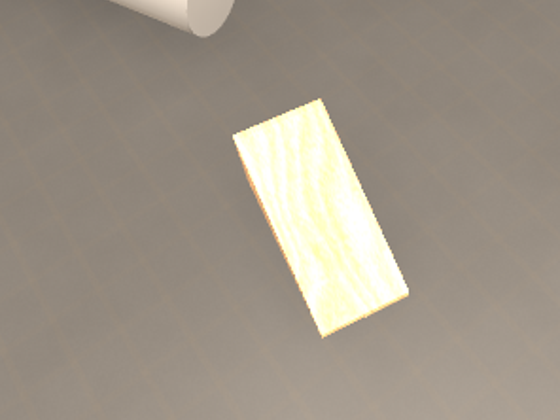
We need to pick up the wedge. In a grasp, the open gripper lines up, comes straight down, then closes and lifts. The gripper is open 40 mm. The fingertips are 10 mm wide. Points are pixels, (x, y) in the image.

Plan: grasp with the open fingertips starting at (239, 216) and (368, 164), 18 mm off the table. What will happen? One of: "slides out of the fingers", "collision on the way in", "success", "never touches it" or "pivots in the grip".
success
